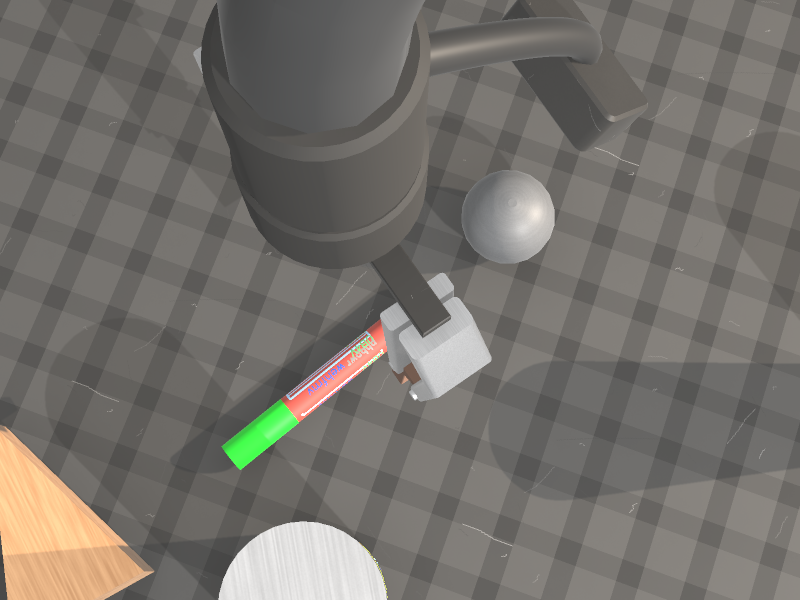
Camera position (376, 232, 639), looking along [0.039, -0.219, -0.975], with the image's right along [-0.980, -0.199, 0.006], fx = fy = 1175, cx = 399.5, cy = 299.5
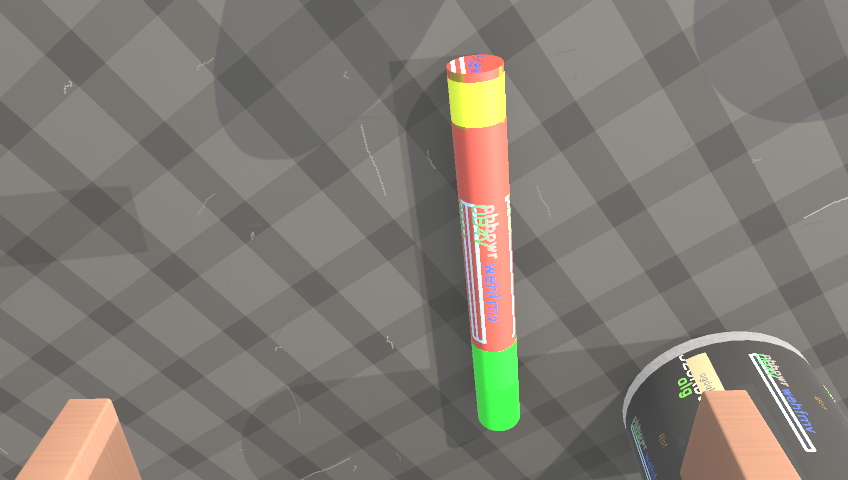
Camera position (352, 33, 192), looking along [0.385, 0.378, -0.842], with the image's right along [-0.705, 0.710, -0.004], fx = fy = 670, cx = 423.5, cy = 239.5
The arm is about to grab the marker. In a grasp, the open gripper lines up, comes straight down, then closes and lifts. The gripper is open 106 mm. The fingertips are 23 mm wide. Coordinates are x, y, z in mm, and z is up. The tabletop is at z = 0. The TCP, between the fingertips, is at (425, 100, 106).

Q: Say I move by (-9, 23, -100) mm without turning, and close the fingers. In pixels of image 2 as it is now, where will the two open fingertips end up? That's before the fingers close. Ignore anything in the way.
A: (322, 215) and (652, 209)

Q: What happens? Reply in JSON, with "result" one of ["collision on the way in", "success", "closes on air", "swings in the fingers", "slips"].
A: {"result": "success"}
